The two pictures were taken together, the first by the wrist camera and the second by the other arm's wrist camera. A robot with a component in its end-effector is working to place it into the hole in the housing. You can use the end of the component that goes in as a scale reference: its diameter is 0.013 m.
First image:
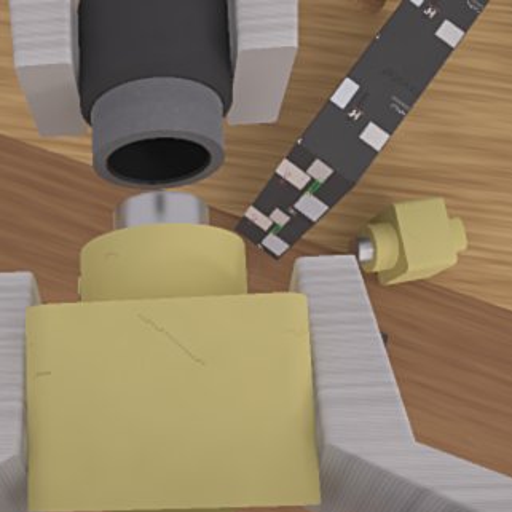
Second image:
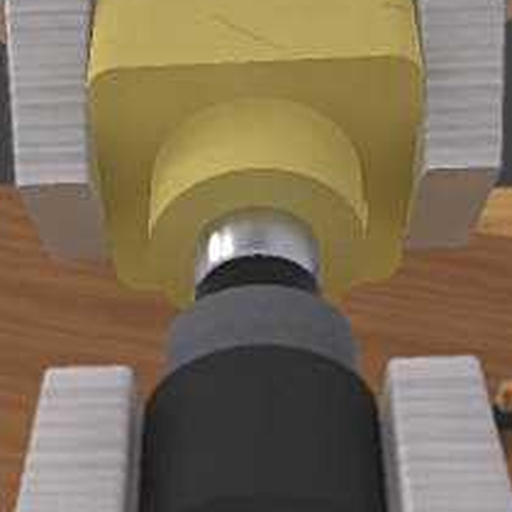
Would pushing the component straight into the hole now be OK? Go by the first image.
Yes. It's lined up and straight, so slide it straight in.
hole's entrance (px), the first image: [158, 162]
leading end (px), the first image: [160, 209]
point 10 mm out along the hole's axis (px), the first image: [161, 232]
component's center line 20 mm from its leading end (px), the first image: [166, 353]
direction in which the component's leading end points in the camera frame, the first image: [-0.03, -0.99, 0.14]
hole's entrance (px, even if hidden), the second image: [258, 353]
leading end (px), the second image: [257, 300]
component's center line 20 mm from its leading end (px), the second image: [255, 163]
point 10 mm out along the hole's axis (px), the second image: [257, 276]
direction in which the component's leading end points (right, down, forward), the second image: [-0.02, 0.84, -0.54]
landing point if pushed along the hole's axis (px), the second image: [258, 353]
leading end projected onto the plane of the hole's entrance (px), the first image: [158, 162]
